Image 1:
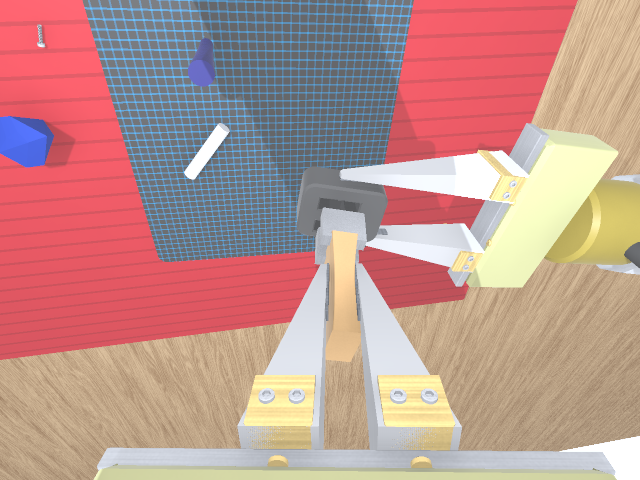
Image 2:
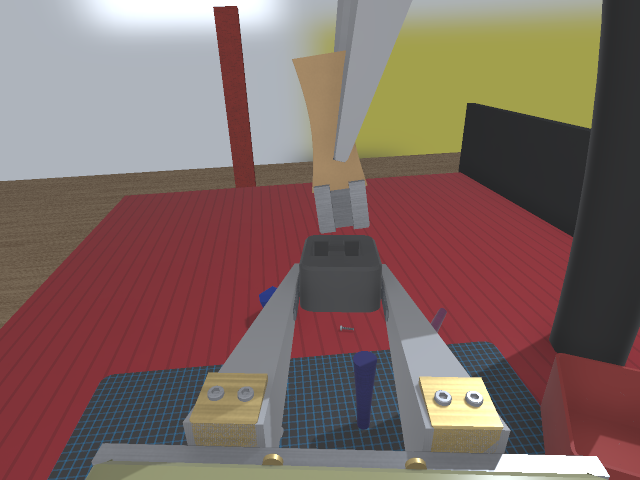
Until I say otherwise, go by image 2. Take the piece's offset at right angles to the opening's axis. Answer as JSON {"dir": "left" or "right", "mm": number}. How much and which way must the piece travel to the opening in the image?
{"dir": "left", "mm": 3.7}
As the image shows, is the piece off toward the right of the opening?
Yes
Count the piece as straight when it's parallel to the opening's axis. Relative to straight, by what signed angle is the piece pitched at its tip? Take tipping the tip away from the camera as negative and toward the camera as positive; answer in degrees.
+1.6°
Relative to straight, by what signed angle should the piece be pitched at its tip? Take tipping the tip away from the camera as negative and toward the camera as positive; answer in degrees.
-1.6°
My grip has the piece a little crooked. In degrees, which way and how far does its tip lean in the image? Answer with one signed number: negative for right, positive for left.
-7.8°
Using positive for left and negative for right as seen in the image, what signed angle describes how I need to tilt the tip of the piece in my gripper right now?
7.8°
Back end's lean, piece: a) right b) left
b
